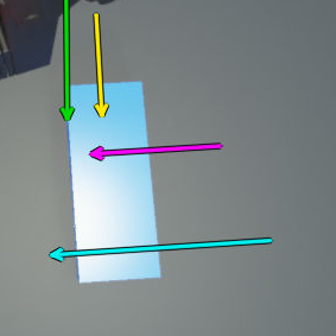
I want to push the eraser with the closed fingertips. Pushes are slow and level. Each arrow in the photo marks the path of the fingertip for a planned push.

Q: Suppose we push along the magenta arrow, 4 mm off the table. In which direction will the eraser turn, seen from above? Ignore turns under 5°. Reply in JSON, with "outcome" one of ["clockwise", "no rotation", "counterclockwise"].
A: {"outcome": "counterclockwise"}

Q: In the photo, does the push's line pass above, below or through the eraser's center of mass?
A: Above it

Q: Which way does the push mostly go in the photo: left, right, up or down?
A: left

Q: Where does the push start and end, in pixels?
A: From (219, 146) to (92, 153)
